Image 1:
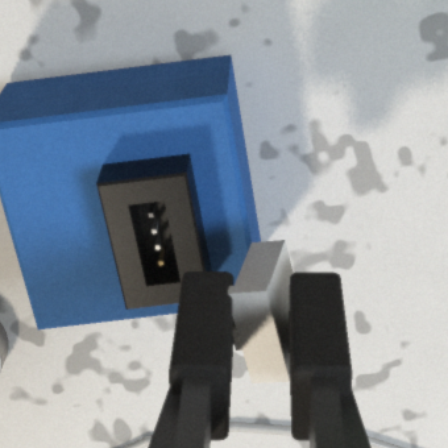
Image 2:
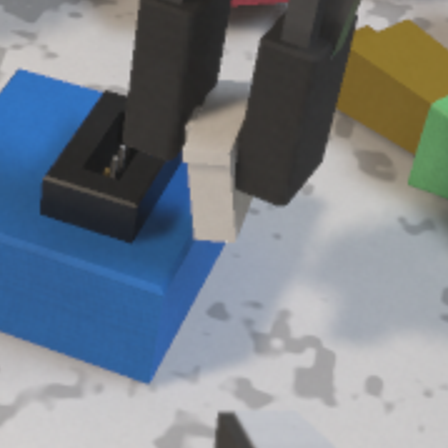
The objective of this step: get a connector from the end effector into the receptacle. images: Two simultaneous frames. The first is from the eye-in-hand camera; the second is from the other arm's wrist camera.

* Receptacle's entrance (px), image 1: (155, 244)
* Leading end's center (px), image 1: (278, 279)
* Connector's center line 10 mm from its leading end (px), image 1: (266, 316)
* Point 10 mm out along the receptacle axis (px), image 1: (148, 278)
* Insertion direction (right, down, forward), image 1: [-0.02, -0.42, 0.91]
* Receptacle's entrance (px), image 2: (120, 144)
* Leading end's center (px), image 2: (228, 208)
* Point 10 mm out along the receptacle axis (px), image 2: (127, 88)
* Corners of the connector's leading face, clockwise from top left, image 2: (221, 175), (261, 178), (235, 244), (194, 240)
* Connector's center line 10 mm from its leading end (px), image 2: (224, 148)
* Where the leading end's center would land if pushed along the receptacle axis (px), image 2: (227, 216)
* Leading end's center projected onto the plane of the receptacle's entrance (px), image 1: (278, 274)
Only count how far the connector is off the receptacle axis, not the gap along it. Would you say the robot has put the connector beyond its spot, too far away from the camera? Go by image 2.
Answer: No
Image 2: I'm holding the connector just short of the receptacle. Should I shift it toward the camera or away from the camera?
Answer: I should shift it away from the camera.
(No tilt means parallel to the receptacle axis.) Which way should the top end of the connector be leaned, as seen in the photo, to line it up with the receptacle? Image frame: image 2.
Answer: Right
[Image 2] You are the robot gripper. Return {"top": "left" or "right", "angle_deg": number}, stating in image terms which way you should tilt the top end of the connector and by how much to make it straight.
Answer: {"top": "right", "angle_deg": 11.7}
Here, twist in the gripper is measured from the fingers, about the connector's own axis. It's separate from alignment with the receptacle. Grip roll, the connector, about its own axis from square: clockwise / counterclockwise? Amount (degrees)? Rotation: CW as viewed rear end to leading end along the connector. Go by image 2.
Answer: 13.4° counterclockwise
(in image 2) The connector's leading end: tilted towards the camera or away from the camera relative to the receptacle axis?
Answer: Towards
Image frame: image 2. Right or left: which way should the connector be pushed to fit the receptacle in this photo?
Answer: It should be pushed to the left.
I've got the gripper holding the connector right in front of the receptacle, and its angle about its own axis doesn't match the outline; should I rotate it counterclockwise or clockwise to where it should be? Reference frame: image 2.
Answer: Rotate it 4.8° clockwise.
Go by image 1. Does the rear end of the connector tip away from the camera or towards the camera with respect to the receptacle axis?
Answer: Away
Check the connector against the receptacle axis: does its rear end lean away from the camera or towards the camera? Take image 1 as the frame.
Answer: Away
